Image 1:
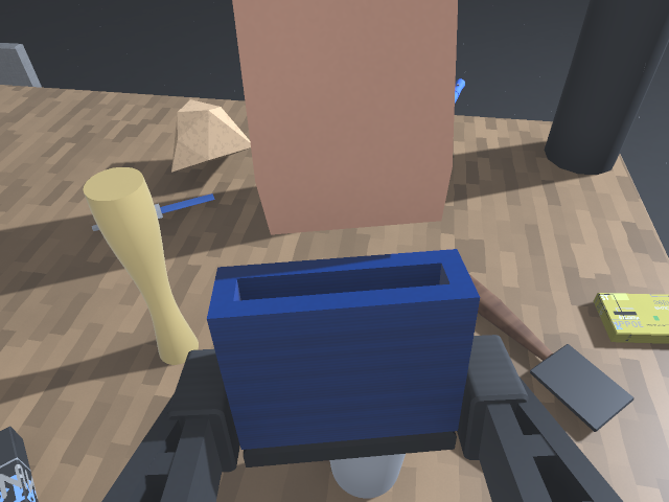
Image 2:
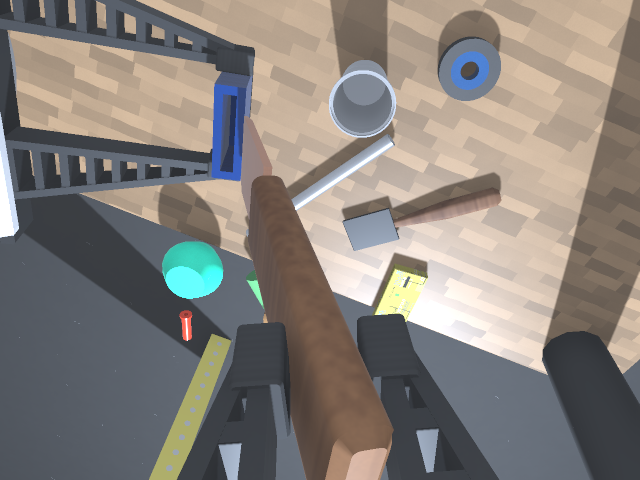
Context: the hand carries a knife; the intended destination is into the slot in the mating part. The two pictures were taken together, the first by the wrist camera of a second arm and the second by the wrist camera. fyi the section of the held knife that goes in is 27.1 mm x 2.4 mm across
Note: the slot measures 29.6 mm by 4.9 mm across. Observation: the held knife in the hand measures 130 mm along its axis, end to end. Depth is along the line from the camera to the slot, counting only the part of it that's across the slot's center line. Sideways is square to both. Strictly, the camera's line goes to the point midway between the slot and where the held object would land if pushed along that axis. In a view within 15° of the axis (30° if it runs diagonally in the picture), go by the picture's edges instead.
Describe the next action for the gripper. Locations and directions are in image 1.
Tilt the knife's back end 12° toward the camera, pivoting on its tip. Shift the knife 2.4 mm left and 6.7 mm toward the camera. Then push it straight in.

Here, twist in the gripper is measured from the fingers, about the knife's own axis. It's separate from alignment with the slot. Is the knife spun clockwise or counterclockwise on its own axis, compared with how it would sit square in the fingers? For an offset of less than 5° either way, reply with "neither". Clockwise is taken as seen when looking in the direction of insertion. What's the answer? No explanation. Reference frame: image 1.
Clockwise
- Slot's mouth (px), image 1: (341, 281)
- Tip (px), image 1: (356, 226)
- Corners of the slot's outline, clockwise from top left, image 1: (236, 278), (441, 262), (450, 284), (233, 301)
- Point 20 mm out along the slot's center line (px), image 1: (334, 147)
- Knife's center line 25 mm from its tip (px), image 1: (347, 39)
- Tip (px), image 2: (244, 149)
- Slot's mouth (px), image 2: (228, 135)
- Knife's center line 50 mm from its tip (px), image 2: (266, 215)
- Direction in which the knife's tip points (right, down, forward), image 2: [-0.26, -0.53, 0.81]
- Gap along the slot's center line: 4.7 mm
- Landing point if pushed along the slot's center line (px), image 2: (245, 144)
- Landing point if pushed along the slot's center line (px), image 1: (356, 252)
